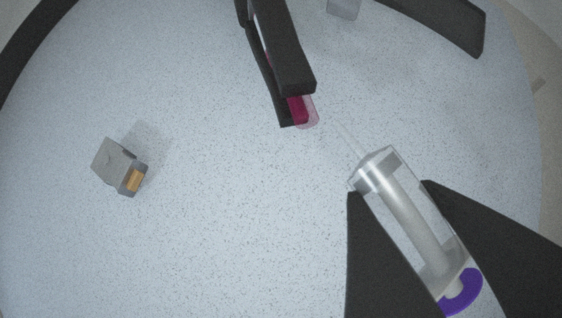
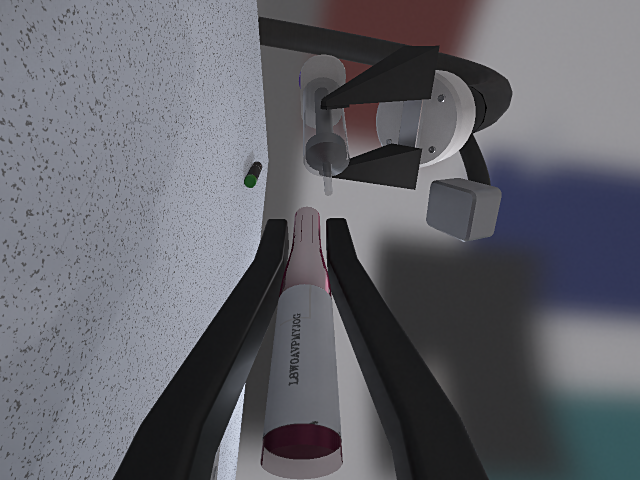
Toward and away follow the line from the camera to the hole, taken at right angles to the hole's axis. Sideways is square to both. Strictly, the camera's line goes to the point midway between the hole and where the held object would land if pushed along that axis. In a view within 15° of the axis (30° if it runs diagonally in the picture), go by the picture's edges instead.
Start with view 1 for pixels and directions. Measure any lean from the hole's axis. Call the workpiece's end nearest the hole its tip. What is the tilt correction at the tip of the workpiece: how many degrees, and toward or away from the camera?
9° away from the camera
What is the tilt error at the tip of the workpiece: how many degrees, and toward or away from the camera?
9° toward the camera
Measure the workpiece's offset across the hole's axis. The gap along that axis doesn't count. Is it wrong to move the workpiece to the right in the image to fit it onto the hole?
Yes
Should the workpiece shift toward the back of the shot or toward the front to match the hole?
Toward the back
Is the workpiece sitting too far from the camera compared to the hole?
No
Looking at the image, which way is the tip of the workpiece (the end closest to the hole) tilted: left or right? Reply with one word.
left
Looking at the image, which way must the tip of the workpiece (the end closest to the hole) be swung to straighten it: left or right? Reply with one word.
right
